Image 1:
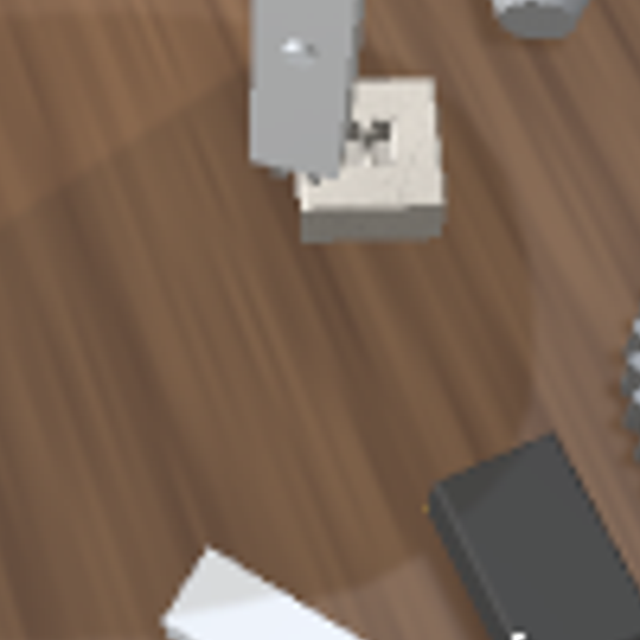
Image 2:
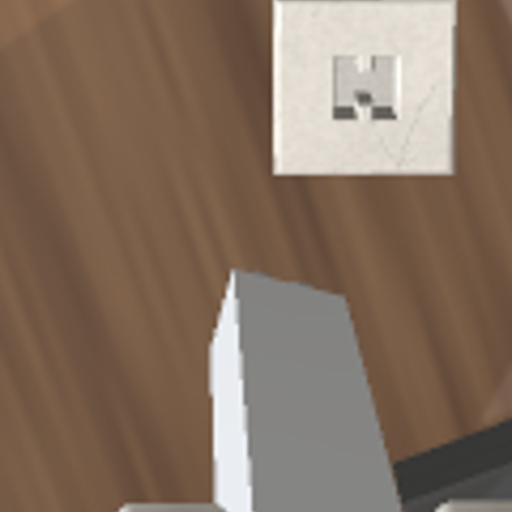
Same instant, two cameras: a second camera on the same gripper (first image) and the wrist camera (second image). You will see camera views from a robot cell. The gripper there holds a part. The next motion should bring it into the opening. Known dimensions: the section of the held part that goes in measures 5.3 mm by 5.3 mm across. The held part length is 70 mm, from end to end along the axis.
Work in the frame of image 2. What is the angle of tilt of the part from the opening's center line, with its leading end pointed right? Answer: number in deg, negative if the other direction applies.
-1
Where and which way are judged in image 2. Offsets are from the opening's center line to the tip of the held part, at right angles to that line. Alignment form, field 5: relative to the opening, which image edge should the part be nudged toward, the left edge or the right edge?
Right edge
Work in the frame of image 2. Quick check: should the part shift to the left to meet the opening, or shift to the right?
It should shift to the right.
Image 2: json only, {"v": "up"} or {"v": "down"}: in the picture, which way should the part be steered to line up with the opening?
{"v": "up"}
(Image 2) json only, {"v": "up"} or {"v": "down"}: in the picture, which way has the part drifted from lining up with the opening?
{"v": "down"}
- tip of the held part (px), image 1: (299, 164)
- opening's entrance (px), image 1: (369, 141)
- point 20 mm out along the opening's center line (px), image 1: (375, 63)
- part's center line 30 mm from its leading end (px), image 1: (308, 29)
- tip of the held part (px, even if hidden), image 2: (274, 301)
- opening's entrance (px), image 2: (366, 88)
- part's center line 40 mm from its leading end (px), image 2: (303, 498)
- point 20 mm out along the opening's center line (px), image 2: (383, 136)
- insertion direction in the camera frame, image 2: [-0.01, -0.23, 0.97]
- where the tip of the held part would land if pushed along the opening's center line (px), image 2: (268, 227)
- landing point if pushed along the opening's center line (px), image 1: (298, 248)
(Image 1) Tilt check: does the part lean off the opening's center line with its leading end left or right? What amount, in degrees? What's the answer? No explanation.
left, 1°
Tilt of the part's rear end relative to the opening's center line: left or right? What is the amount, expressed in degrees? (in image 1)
right, 1°
